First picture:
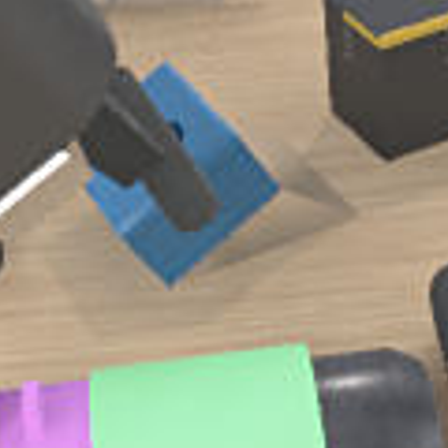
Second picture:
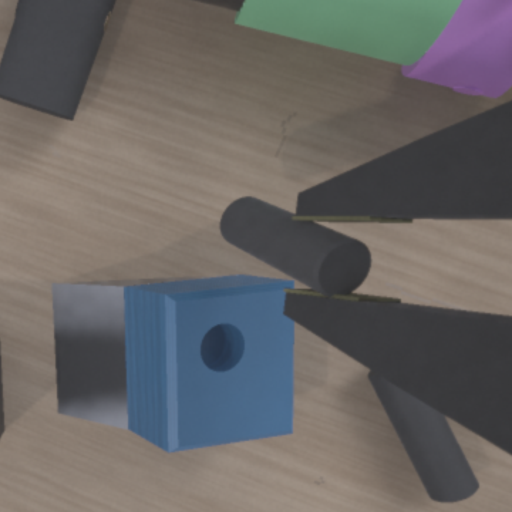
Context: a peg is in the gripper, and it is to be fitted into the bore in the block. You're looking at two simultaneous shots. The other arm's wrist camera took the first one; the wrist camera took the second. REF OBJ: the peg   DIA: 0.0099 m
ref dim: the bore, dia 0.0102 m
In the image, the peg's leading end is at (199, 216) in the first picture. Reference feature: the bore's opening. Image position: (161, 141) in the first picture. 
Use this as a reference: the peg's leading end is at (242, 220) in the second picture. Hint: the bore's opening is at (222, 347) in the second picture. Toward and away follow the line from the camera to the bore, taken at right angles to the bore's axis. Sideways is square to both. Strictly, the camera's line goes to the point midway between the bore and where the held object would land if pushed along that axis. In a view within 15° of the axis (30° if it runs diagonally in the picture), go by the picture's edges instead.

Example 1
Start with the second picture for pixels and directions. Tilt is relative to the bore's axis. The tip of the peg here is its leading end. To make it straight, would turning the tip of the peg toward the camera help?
Yes

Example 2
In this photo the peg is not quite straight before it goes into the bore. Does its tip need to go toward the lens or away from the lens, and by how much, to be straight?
Toward the lens, 2.3°

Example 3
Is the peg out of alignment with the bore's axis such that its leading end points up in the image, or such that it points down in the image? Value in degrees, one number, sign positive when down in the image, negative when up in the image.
-14.4
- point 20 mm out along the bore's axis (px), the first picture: (106, 78)
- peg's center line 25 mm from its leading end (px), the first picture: (126, 112)
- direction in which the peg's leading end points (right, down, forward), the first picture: [0.51, 0.76, 0.42]
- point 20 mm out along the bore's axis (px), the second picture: (288, 366)
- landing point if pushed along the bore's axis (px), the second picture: (238, 220)
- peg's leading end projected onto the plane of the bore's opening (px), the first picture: (202, 220)
